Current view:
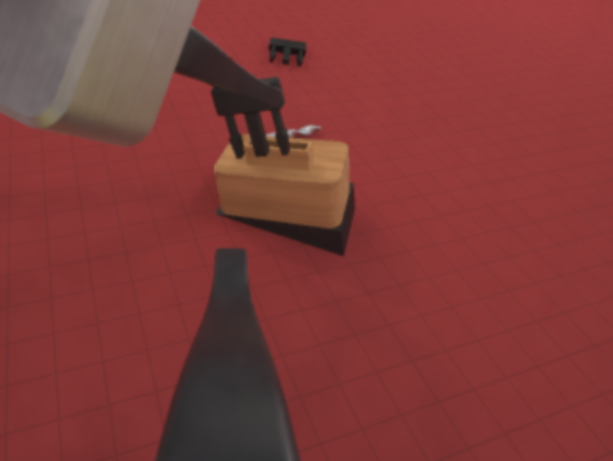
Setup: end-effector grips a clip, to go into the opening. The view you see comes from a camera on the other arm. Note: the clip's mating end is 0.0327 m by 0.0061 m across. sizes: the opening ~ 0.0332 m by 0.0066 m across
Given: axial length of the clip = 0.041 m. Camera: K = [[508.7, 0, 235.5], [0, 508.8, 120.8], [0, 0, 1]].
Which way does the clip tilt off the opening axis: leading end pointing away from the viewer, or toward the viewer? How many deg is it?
9 degrees toward
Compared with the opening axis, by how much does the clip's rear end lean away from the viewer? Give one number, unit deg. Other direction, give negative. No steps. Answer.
+9
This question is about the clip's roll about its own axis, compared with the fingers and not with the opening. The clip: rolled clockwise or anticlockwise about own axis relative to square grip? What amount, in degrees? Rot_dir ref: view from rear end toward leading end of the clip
27 degrees anticlockwise
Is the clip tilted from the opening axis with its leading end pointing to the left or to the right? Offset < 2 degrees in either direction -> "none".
Right
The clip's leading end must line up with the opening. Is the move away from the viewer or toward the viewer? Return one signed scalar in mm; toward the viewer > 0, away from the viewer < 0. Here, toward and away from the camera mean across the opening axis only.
-14
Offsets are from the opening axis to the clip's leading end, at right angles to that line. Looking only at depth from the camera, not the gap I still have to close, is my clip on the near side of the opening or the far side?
It's on the near side.
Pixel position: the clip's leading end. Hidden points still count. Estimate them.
[263, 154]
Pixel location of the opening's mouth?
[277, 144]
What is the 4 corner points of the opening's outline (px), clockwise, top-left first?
[251, 138], [308, 143], [305, 149], [248, 145]
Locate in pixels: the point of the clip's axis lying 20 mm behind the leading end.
[253, 120]
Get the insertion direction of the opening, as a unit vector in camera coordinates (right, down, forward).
[0.13, 0.86, 0.49]
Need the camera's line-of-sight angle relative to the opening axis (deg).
57
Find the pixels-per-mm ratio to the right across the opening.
1.8
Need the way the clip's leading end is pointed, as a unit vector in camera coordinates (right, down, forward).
[0.26, 0.91, 0.34]
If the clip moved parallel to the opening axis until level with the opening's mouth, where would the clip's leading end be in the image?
[263, 159]
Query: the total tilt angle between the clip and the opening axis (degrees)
12
